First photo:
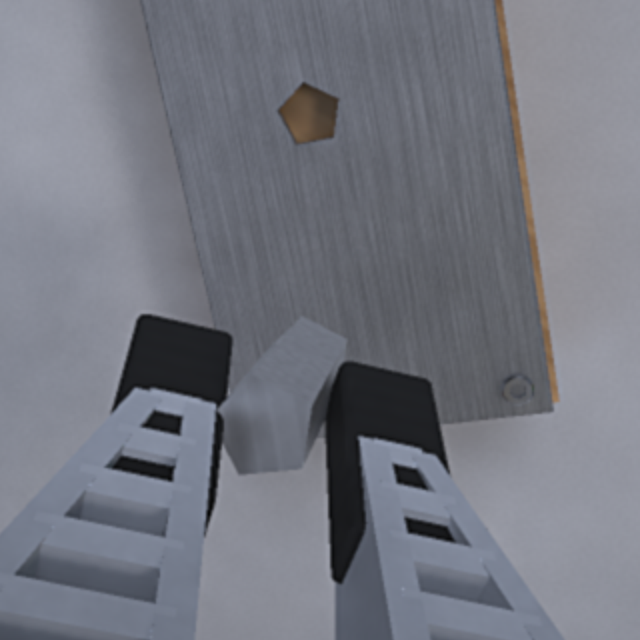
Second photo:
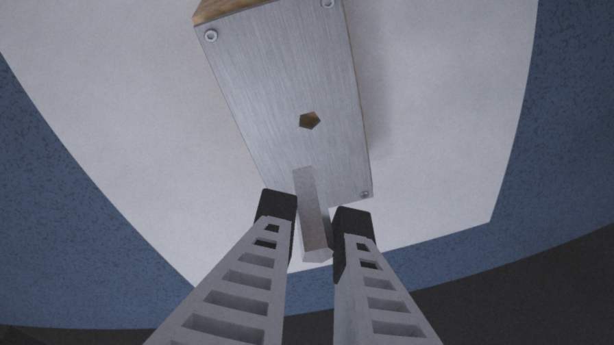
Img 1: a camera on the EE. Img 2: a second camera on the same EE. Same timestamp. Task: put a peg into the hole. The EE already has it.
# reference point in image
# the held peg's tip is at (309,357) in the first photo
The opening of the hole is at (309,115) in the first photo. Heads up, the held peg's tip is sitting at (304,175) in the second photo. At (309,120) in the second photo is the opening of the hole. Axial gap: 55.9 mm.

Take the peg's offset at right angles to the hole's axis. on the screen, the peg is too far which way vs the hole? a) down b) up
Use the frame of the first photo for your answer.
a
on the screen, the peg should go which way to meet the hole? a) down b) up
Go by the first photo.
b
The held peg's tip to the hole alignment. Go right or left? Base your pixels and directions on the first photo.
left
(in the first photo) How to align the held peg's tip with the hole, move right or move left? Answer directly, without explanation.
left
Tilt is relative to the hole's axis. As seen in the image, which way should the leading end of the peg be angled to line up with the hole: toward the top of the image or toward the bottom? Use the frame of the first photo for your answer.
top
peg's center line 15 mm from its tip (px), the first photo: (285,393)
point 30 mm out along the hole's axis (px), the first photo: (279,137)
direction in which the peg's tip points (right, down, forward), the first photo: [0.21, -0.15, 0.97]
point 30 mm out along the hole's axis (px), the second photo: (318,165)
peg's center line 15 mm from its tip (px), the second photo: (312,219)
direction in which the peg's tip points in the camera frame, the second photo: [-0.14, -0.77, 0.62]
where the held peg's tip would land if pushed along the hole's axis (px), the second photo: (289,80)
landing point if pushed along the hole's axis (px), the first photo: (353,243)
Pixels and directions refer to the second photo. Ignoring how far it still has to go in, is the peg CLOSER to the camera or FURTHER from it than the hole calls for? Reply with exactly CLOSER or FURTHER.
CLOSER
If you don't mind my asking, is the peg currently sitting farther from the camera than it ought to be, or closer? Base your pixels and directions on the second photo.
closer
